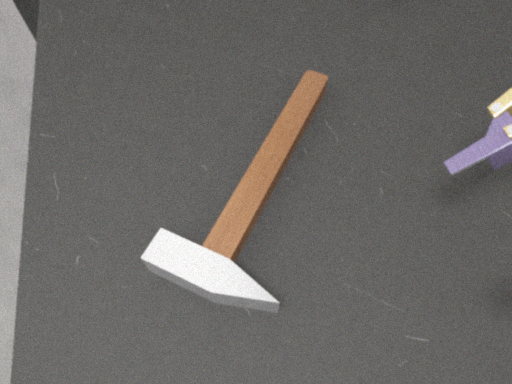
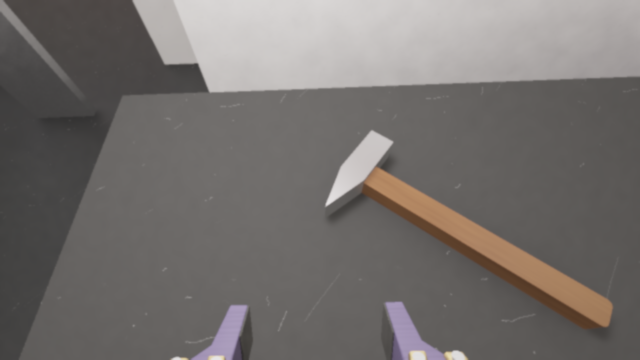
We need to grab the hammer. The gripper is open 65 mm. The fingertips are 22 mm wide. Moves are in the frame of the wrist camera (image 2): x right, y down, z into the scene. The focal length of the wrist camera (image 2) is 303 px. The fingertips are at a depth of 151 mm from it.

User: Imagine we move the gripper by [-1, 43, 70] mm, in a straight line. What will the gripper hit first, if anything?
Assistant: Nothing

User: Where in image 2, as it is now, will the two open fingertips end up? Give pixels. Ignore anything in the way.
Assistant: [272, 336] and [361, 334]

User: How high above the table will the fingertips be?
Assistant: 19 mm

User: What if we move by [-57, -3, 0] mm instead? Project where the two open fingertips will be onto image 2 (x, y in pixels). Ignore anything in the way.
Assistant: [136, 318] and [267, 315]

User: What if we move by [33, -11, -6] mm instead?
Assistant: [317, 306] and [452, 303]

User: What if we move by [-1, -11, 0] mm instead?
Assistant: [250, 301] and [380, 299]

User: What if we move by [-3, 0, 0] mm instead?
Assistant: [246, 323] and [376, 320]
